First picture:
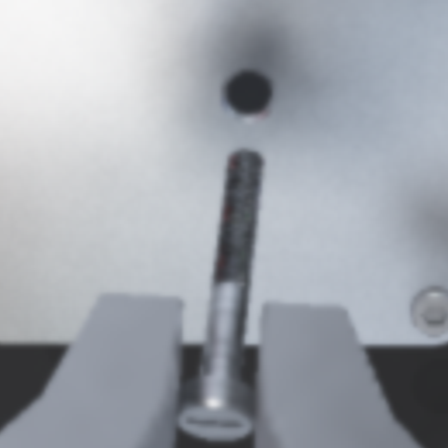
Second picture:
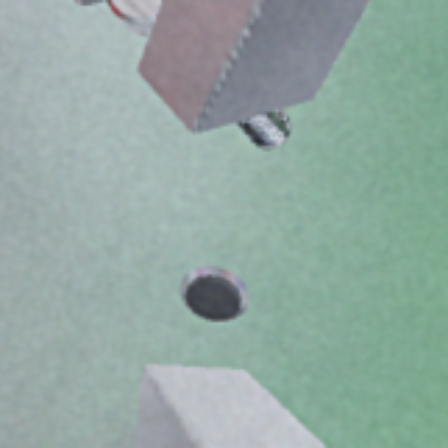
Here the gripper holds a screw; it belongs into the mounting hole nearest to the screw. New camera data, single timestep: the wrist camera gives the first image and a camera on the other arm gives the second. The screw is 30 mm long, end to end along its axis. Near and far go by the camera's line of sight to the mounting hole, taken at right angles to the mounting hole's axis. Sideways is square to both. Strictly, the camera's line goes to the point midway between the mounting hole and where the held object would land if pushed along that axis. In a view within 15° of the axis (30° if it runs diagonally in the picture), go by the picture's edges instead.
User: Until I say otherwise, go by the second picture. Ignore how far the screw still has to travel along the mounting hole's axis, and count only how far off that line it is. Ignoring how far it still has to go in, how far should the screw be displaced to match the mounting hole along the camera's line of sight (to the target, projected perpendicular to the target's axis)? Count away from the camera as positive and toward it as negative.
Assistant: -1.3 mm
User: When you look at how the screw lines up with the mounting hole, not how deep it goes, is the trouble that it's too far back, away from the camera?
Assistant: Yes
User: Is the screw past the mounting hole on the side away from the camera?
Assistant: Yes
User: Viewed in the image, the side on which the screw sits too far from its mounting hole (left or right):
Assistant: Right
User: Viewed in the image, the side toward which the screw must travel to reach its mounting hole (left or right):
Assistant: Left
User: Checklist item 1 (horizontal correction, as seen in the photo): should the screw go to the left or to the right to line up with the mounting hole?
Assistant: Left
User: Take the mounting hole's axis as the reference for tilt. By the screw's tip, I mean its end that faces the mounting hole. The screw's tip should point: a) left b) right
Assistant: a
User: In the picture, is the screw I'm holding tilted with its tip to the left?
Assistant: No
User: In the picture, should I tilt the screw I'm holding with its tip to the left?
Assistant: Yes
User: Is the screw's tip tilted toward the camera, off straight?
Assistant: No.
